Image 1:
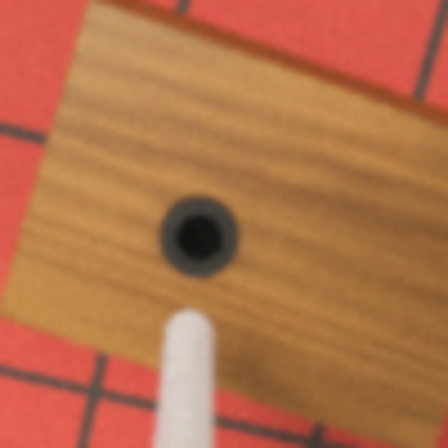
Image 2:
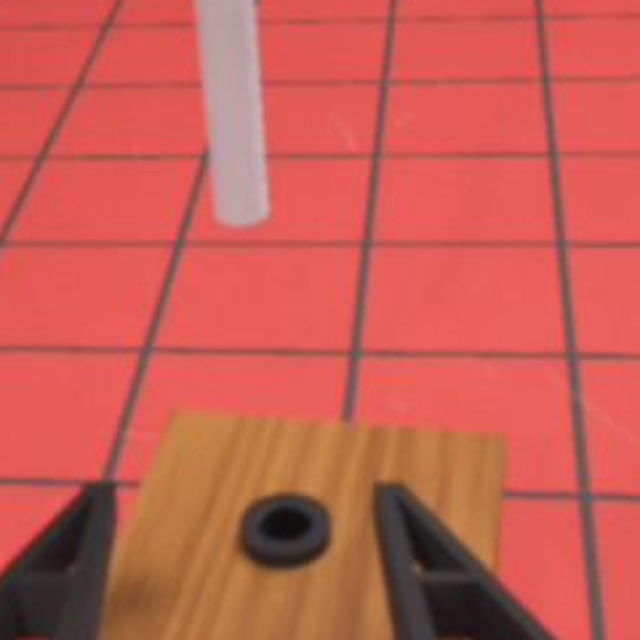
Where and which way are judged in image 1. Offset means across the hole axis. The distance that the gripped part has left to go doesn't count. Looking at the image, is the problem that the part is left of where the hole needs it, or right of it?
It's left of it.

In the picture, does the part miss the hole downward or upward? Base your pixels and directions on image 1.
It misses downward in the picture.

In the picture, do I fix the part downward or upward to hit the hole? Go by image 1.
Fix it upward in the picture.
